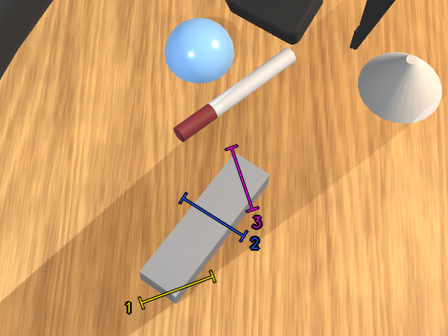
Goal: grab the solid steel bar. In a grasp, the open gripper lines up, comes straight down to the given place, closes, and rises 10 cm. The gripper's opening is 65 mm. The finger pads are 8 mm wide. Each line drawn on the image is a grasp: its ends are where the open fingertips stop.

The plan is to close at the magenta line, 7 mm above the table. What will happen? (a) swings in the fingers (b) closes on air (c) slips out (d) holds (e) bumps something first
c
